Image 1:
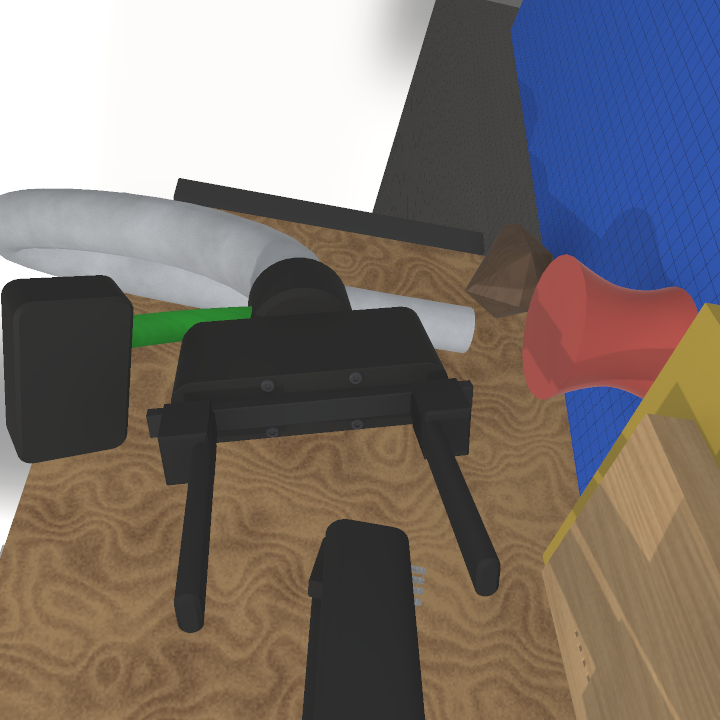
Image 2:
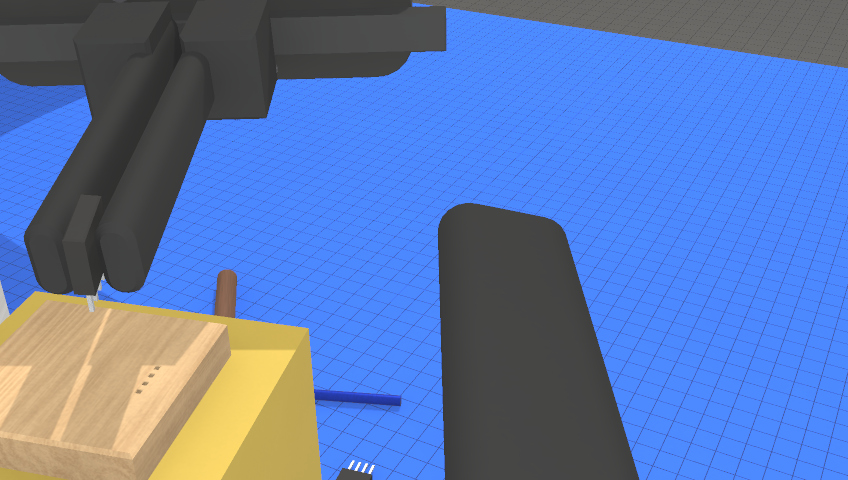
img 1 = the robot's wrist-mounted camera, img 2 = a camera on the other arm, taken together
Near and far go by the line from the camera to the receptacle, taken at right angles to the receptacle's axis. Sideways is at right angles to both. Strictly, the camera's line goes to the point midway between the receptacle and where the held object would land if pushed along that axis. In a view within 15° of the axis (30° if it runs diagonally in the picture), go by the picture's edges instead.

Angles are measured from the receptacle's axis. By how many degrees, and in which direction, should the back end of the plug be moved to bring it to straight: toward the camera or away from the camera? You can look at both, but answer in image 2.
15°, away from the camera
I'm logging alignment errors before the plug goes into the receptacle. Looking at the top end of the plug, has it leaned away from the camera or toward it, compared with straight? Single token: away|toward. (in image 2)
toward
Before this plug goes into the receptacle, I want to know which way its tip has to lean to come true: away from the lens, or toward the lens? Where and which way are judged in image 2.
Toward the lens
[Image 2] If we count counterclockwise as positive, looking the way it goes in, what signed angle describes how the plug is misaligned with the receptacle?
14°
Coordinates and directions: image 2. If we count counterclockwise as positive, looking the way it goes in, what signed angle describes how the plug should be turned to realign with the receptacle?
-14°
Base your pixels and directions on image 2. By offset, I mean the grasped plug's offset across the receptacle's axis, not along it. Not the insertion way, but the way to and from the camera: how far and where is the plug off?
7.5 mm too close to the camera
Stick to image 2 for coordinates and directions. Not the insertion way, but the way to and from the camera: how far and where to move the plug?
7.5 mm farther from the camera
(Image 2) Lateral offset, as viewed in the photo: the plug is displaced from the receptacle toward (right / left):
Left
